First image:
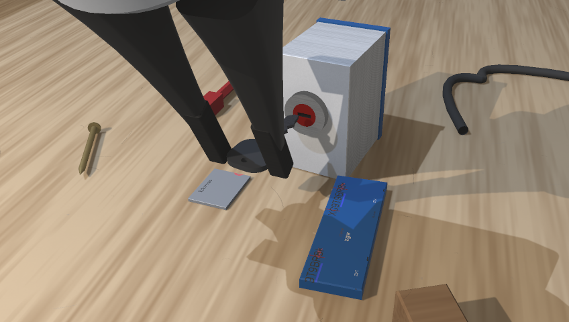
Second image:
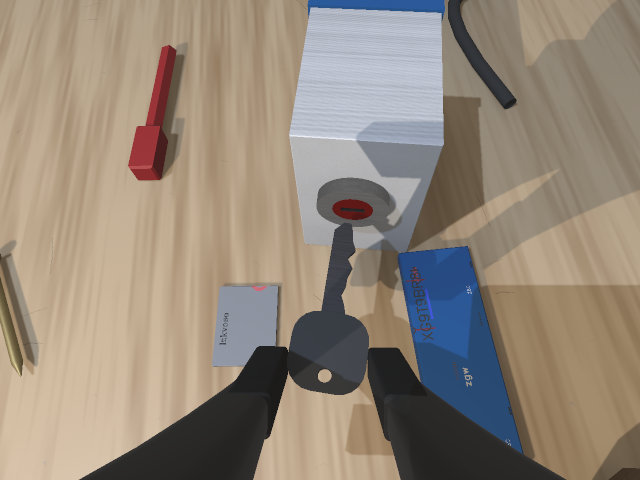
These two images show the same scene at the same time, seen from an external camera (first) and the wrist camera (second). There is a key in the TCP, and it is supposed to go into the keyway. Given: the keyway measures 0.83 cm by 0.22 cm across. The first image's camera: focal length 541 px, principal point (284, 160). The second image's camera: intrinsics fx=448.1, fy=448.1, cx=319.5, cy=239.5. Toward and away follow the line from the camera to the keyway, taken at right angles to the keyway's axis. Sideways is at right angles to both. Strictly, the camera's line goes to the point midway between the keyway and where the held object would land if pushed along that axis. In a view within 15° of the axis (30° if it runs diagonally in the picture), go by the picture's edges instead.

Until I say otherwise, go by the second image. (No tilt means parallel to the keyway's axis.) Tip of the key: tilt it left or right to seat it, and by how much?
Left by 3°
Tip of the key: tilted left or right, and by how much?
Right by 3°
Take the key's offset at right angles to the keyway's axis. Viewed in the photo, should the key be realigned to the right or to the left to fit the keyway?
Right
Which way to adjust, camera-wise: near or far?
Far.
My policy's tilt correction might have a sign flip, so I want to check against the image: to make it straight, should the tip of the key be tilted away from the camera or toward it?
The tip should be tilted away from the camera.
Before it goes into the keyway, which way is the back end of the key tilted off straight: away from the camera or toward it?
The back end is tilted 2° away from the camera.
